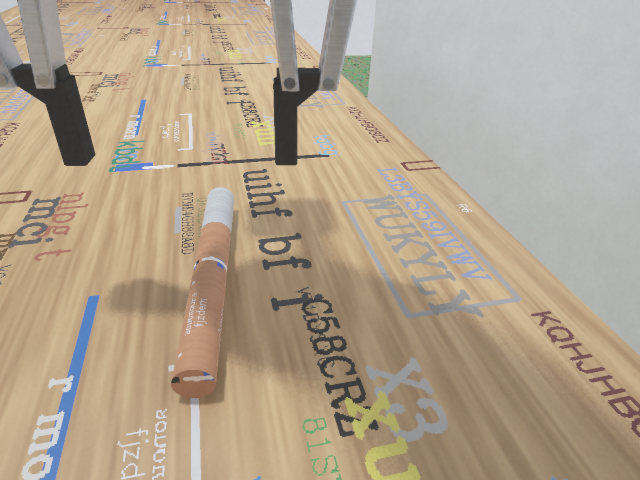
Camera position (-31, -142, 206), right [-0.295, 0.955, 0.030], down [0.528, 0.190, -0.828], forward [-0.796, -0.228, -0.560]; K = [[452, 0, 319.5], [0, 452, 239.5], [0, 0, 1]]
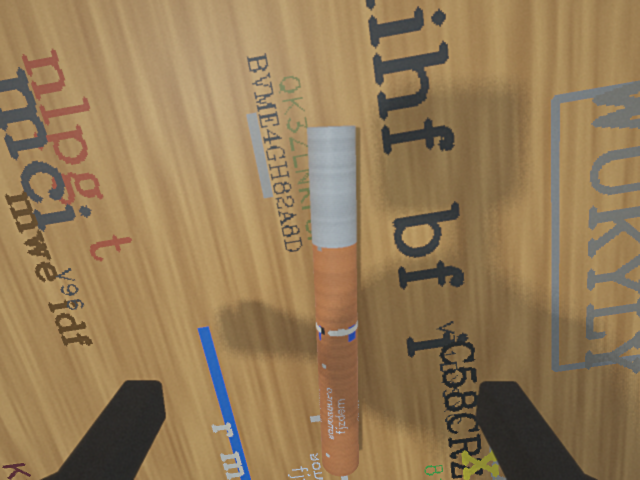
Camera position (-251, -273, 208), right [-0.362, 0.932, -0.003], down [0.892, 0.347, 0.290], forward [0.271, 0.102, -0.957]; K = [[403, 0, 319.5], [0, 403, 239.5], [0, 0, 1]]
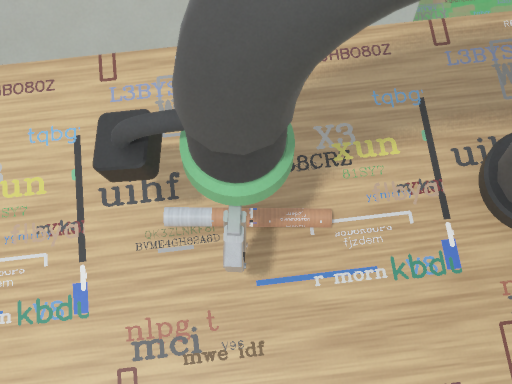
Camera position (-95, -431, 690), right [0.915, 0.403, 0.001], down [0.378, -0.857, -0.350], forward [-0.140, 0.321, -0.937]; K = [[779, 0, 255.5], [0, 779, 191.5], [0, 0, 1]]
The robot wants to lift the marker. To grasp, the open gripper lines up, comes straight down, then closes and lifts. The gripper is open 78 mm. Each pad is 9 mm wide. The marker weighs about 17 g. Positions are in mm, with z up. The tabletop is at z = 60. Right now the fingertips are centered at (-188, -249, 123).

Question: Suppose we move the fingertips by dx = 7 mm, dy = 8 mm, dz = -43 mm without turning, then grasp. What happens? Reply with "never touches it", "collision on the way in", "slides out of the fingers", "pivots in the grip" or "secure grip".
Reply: never touches it

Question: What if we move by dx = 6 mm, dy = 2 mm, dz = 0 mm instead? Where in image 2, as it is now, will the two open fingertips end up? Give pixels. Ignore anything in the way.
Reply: (165, 419) and (471, 420)

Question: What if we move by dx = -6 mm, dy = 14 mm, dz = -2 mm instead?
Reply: (225, 391) and (531, 392)

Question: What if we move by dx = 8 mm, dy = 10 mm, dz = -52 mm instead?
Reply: (236, 332) and (440, 333)

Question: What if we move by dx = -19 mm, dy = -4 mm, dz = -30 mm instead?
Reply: (203, 280) and (457, 281)

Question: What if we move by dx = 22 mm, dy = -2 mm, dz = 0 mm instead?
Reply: (134, 462) and (429, 463)
